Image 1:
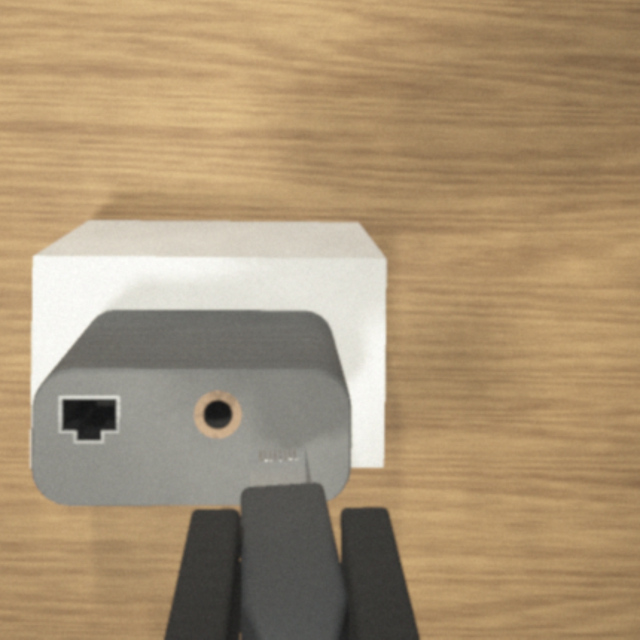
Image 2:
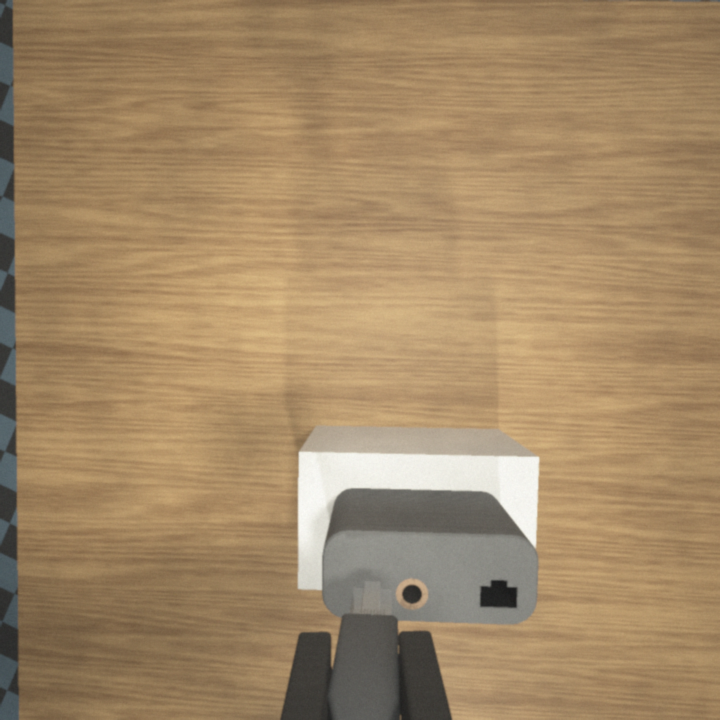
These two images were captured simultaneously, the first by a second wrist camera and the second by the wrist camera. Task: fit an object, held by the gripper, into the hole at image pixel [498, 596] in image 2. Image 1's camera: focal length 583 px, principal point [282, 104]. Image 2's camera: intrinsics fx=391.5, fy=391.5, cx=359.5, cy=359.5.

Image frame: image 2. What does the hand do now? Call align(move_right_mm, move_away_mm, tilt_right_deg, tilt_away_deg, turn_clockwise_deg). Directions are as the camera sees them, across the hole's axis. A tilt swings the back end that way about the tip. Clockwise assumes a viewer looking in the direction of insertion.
align(38.7, 15.7, 3, 1, 2)
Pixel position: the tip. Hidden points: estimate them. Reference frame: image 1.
[277, 464]
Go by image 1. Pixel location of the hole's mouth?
[89, 414]
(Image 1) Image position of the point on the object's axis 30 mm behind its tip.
[290, 584]
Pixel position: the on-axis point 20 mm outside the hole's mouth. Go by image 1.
[56, 471]
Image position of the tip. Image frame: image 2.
[372, 598]
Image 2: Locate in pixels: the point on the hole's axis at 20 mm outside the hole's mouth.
[521, 644]
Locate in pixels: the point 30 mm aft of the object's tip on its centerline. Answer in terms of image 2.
[366, 683]
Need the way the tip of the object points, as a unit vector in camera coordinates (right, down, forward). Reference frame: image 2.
[0.08, -0.05, 1.00]
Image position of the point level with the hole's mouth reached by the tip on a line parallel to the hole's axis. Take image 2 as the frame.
[372, 578]
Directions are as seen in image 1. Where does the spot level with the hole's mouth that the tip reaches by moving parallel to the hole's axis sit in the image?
[276, 436]
